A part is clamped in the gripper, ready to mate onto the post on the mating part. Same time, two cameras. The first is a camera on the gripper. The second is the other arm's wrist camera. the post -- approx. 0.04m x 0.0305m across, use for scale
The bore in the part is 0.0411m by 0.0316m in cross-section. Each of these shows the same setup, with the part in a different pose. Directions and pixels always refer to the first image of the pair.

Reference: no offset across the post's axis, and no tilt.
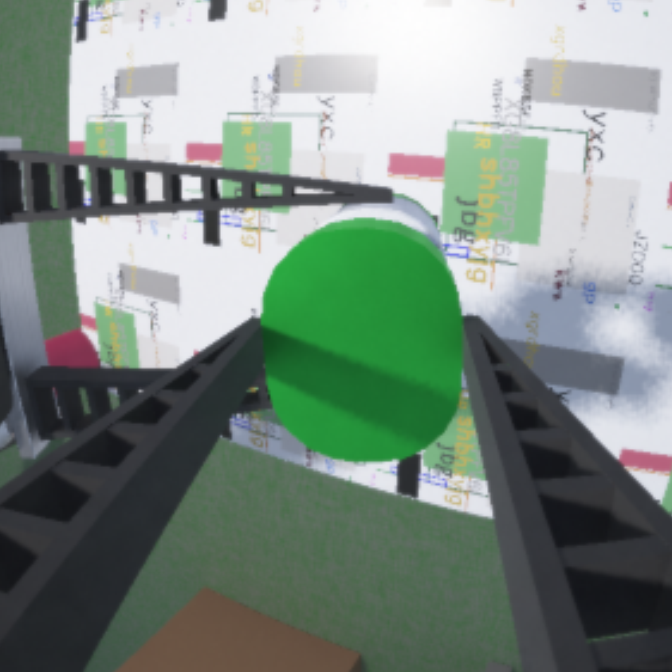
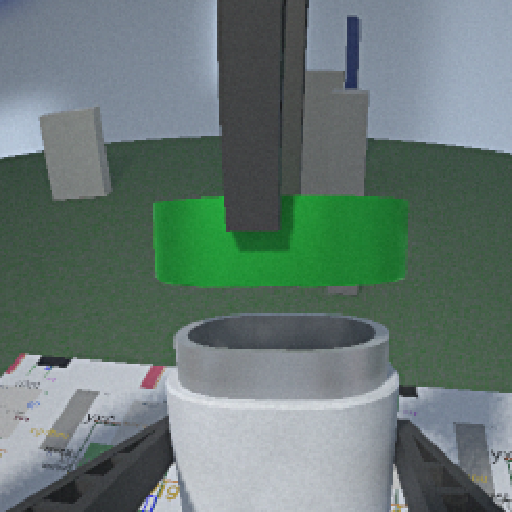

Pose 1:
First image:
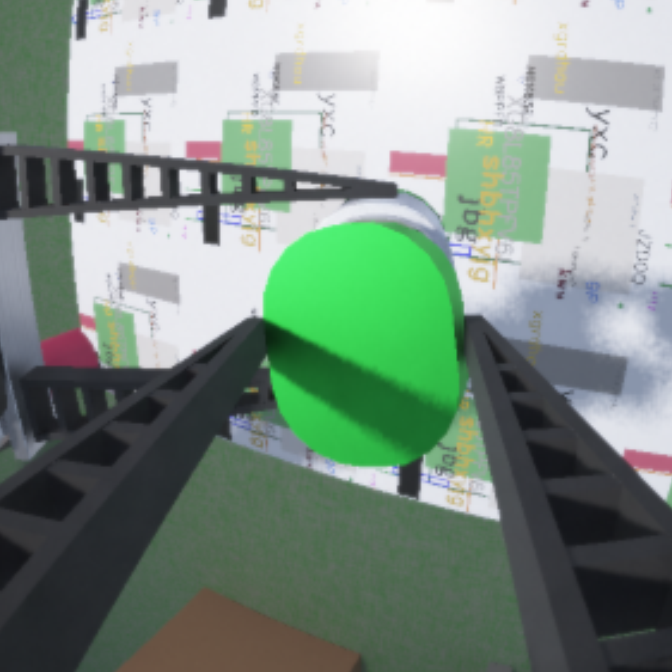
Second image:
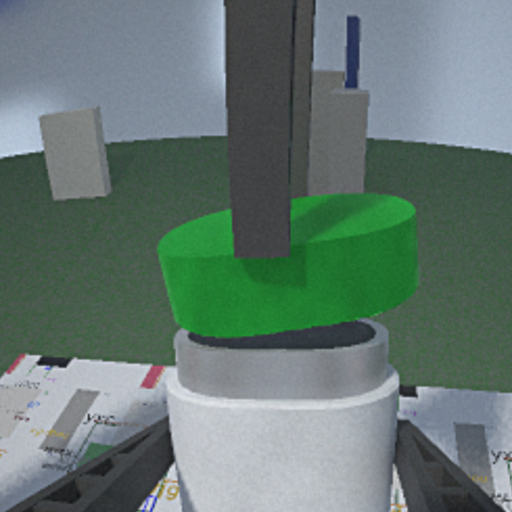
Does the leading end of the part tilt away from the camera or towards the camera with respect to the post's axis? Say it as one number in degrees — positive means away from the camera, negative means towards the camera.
4
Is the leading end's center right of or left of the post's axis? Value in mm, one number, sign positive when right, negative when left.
1
